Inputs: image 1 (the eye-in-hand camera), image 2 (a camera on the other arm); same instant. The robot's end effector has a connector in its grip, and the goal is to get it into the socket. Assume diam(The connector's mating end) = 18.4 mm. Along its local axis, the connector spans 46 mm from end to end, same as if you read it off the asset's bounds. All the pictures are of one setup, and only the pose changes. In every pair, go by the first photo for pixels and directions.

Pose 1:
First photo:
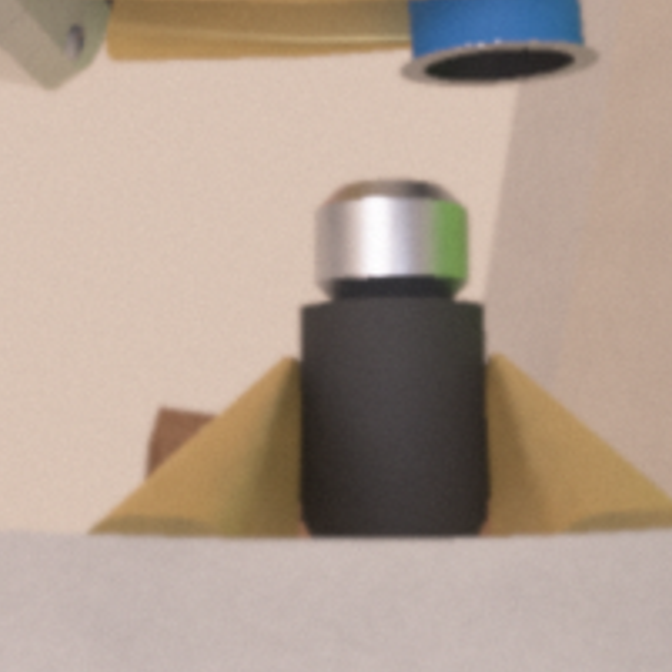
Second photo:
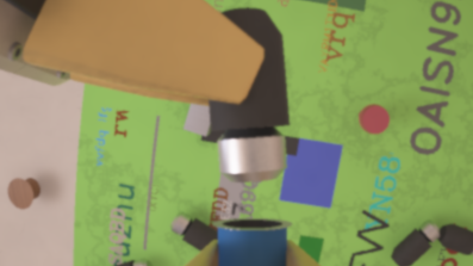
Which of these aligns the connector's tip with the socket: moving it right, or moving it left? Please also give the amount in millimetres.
right, 14 mm
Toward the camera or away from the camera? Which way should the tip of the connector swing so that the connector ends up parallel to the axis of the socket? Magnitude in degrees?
toward, 5 degrees
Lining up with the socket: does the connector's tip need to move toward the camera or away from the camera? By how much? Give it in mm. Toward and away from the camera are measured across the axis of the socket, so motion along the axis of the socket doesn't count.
away, 1 mm
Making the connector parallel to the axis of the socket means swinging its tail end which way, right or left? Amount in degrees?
right, 2 degrees
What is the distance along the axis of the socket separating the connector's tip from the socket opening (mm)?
14 mm

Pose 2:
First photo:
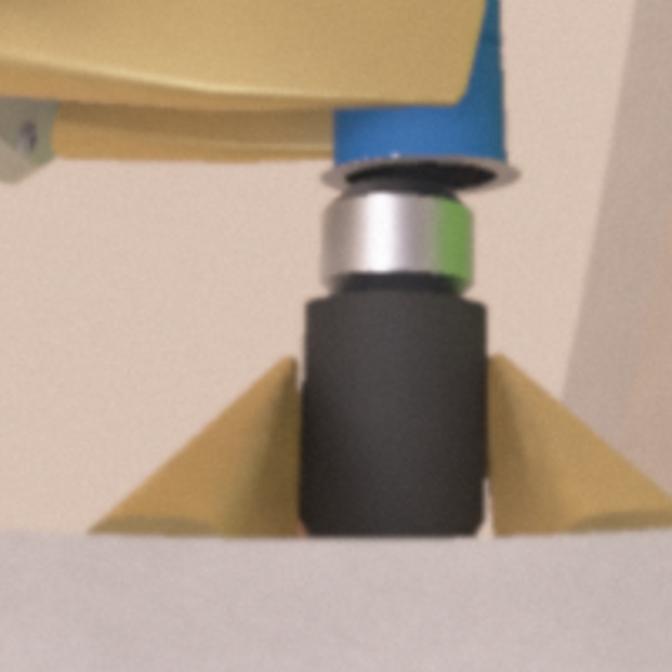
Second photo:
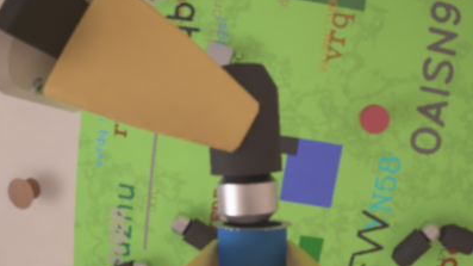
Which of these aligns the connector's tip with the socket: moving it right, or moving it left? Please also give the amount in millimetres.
right, 3 mm
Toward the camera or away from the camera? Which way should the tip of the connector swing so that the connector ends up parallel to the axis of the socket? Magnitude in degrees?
toward, 3 degrees
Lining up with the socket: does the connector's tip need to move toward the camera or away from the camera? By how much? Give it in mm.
away, 1 mm
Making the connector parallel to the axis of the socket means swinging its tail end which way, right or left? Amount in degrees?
right, 2 degrees
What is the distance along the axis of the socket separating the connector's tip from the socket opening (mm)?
2 mm

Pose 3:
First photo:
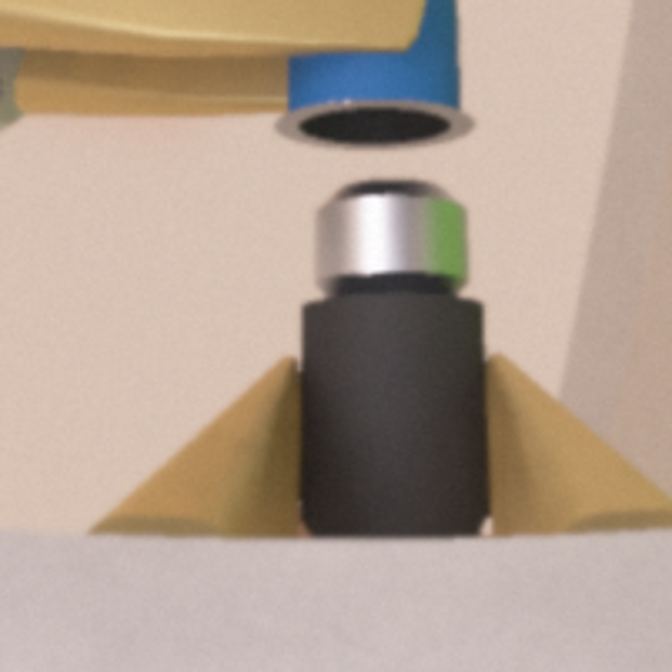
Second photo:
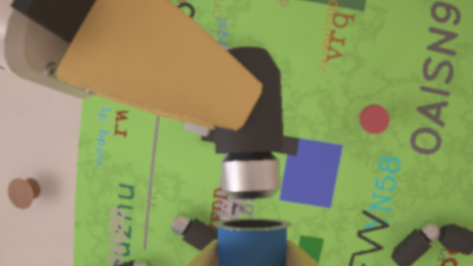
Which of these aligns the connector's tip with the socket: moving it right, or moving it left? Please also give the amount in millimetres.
left, 2 mm
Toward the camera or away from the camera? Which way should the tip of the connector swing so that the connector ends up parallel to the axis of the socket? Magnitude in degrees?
toward, 2 degrees
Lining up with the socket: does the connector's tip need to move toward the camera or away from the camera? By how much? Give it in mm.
0 mm
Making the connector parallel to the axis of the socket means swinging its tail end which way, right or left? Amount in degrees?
0 degrees
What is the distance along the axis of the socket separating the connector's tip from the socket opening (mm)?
8 mm

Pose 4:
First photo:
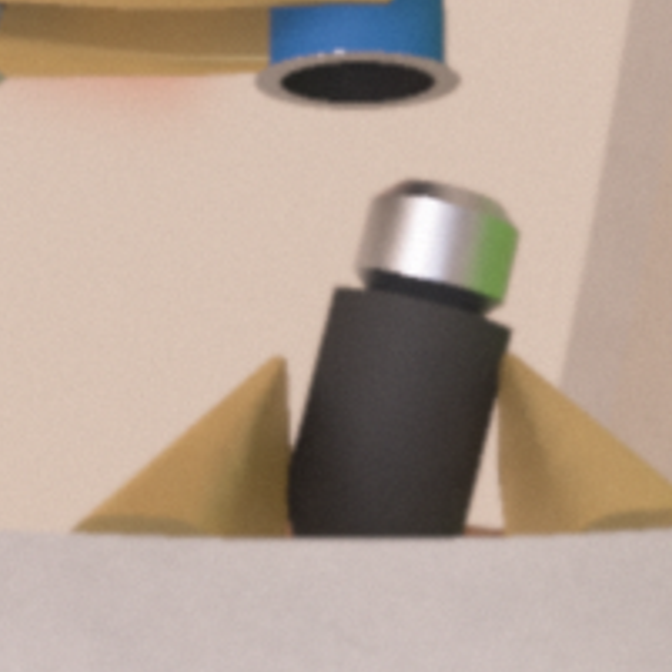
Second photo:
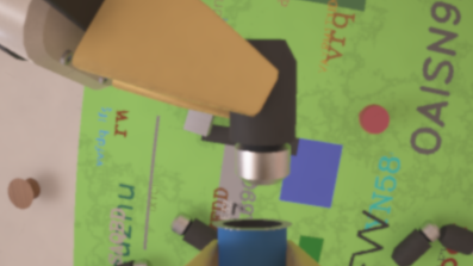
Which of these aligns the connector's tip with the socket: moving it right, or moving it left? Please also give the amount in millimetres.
left, 11 mm
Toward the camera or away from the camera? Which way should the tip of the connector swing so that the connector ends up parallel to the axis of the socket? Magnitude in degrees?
0 degrees
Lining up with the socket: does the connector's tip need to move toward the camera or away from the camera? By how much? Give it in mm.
toward, 3 mm
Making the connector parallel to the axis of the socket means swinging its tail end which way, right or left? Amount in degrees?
right, 14 degrees
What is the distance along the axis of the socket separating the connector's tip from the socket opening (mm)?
13 mm
